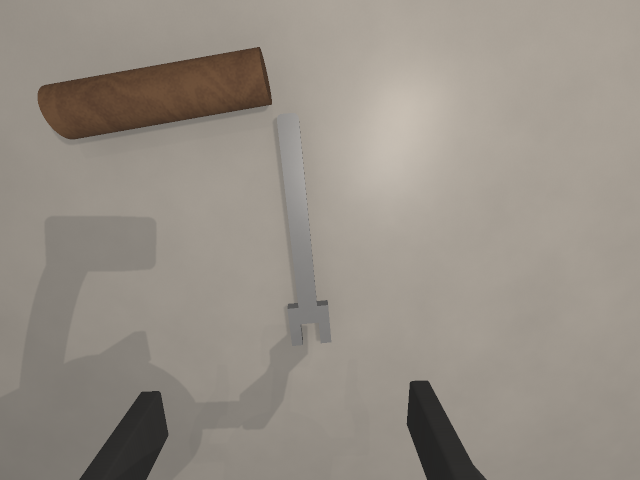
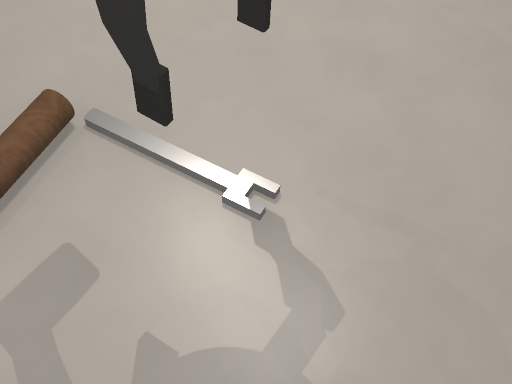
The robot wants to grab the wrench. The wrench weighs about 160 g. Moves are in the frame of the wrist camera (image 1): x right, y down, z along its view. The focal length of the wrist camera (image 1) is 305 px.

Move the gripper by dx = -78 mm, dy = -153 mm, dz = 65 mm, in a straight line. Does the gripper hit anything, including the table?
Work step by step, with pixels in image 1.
Path of the gripper's tip: (288, 408) to (166, 88)
Height above the table: 115 mm to 9 mm
After 151 mm, a finger hits the wooden rod at (81, 109).
Answer: Yes.
